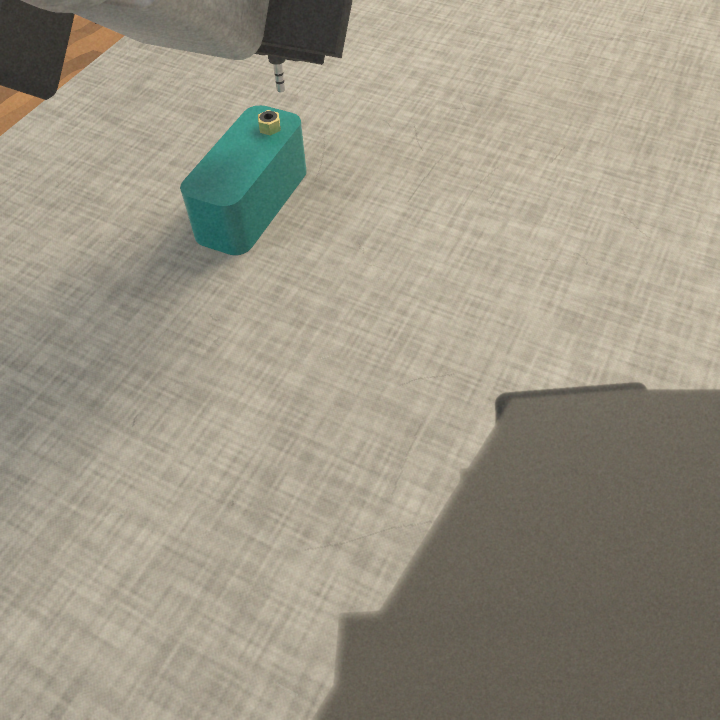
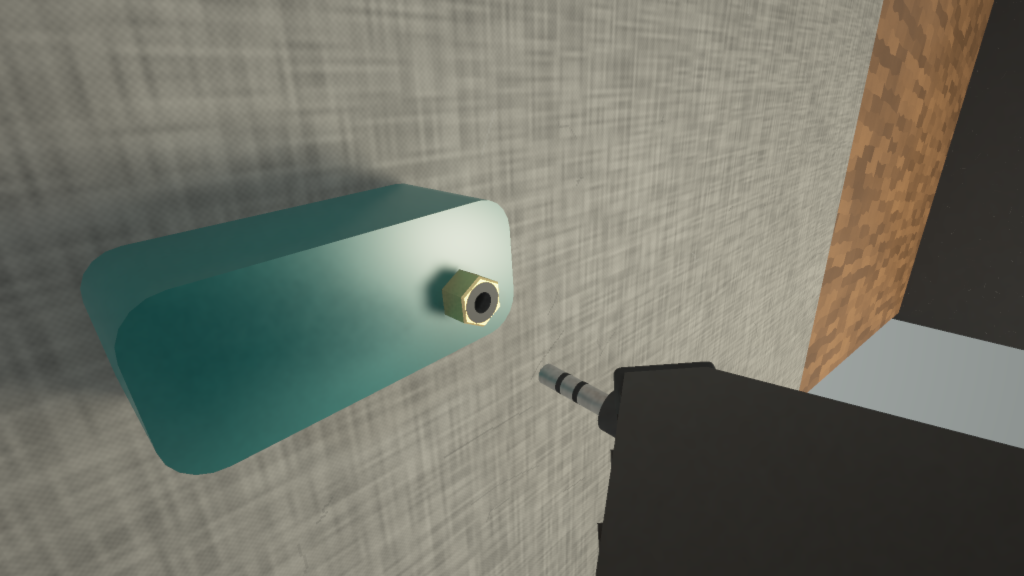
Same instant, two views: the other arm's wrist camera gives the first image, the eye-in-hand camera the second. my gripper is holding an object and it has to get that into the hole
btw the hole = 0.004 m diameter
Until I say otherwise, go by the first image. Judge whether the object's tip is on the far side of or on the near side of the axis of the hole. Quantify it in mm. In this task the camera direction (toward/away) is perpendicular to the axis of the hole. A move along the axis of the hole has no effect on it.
near side, 4.9 mm
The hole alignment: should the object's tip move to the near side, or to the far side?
far side
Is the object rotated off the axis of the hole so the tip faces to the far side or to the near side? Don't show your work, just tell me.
far side
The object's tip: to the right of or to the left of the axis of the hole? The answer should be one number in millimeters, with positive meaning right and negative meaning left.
6.7
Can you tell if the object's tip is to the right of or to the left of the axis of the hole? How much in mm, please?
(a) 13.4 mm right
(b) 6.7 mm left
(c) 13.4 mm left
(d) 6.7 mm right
d
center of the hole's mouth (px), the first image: (268, 116)
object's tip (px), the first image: (281, 90)
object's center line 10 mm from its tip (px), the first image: (278, 68)
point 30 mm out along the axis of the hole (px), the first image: (258, 50)
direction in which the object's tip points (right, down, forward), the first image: [0.02, 0.55, 0.83]
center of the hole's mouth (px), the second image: (482, 302)
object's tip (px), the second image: (543, 372)
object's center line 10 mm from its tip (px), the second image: (590, 397)
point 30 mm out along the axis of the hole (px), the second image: (625, 359)
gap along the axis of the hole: 14.7 mm
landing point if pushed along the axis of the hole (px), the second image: (484, 344)
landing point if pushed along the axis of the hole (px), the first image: (285, 121)
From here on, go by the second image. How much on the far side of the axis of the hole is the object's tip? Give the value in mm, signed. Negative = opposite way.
4.9
